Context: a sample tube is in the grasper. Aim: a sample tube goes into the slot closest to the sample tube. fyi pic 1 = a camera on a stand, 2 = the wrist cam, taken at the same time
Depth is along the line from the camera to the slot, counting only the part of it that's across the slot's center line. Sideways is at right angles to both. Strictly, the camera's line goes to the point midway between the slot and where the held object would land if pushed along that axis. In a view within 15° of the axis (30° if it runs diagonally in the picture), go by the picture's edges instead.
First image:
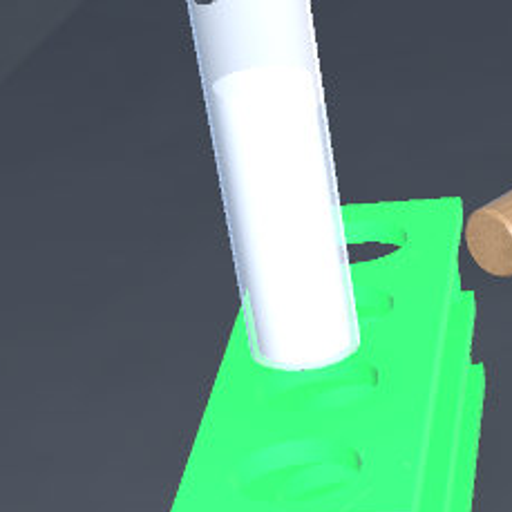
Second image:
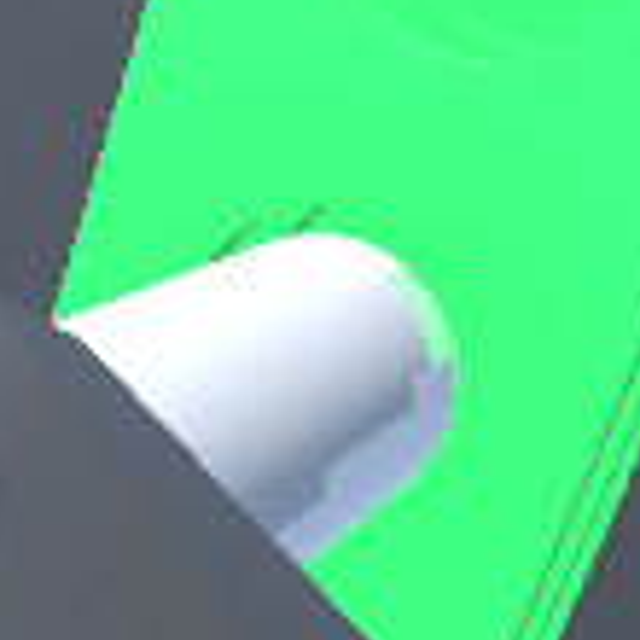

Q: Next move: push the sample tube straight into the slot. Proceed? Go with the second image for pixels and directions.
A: Yes. It's lined up and straight, so slide it straight in.
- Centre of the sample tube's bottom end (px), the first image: (306, 349)
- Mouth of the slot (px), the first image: (318, 384)
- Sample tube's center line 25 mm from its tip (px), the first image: (290, 255)
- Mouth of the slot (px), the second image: (326, 357)
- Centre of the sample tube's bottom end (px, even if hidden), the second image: (313, 377)
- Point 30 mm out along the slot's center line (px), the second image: (234, 410)
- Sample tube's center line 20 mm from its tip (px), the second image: (247, 414)
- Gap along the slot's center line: 0.0097 m
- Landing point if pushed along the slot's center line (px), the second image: (340, 361)
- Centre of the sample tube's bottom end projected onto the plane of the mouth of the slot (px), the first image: (312, 384)
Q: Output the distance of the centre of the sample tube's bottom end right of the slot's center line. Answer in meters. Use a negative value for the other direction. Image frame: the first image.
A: -0.0014
